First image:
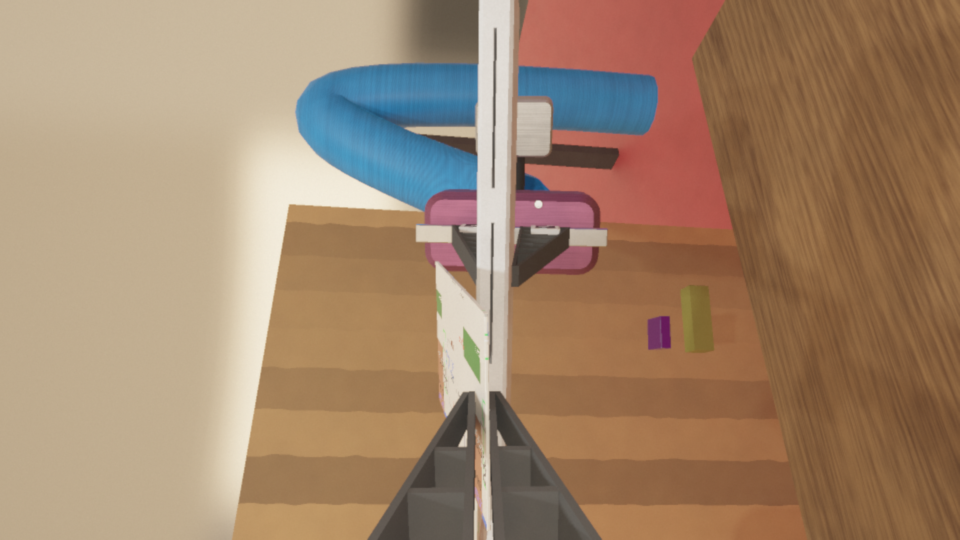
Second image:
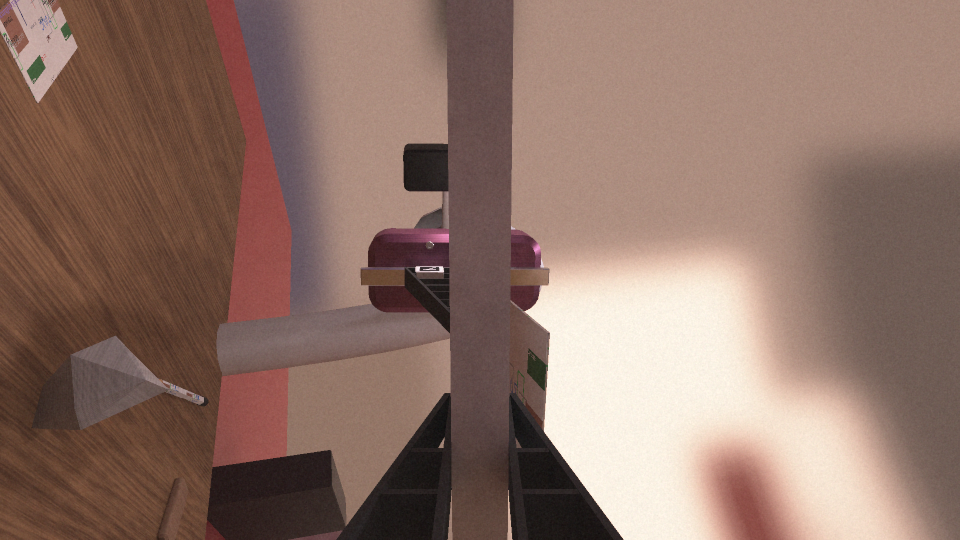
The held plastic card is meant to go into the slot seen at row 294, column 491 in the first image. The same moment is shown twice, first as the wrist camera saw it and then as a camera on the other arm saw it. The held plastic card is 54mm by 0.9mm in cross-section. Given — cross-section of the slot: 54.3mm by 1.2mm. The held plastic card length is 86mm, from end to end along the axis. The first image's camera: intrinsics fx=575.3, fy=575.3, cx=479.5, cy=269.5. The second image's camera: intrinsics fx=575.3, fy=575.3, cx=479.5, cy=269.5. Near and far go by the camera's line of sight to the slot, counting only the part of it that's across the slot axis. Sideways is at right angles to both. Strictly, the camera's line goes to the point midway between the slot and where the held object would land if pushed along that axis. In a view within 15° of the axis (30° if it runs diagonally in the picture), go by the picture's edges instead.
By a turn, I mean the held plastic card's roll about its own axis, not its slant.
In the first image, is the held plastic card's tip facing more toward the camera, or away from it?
away
